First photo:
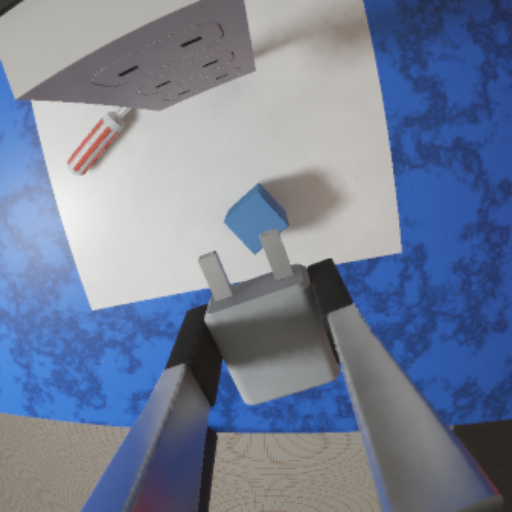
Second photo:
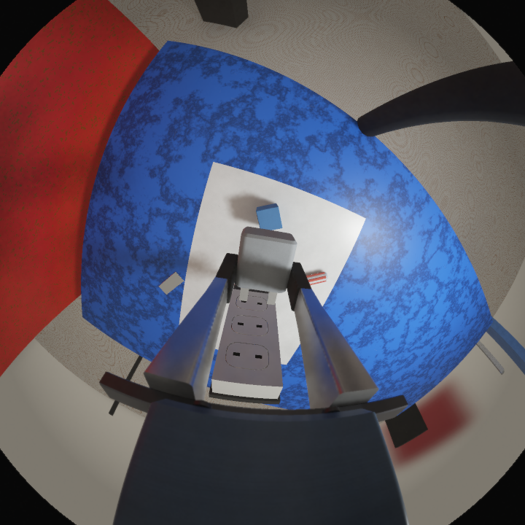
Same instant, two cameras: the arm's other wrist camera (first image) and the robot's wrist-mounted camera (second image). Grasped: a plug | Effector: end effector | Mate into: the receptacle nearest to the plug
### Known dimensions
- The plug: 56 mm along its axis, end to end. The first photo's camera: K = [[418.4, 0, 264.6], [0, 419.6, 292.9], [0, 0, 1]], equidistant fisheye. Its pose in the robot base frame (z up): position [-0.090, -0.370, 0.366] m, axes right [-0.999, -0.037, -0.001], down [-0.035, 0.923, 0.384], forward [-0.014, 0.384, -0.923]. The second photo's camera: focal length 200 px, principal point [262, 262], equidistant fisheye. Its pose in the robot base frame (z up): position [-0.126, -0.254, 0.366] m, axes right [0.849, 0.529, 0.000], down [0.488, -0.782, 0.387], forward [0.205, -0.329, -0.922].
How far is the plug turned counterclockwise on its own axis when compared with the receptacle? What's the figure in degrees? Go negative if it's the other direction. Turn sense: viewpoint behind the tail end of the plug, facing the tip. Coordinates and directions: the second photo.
0

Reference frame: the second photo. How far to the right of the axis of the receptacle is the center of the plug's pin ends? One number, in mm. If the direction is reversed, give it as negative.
0
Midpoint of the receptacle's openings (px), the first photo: [159, 56]
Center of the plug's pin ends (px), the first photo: [236, 243]
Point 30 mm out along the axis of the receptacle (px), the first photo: [194, 140]
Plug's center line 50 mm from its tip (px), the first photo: [286, 365]
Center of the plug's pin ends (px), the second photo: [256, 301]
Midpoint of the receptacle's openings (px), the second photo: [247, 355]
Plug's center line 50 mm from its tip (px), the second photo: [267, 242]
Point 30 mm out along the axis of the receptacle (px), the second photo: [251, 334]
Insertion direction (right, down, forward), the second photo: [-0.15, 0.91, 0.38]
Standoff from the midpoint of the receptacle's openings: 67 mm
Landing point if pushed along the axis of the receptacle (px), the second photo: [247, 355]
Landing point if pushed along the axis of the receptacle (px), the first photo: [158, 56]

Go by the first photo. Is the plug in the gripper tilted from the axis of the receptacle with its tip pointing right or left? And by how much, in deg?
Right, 1°
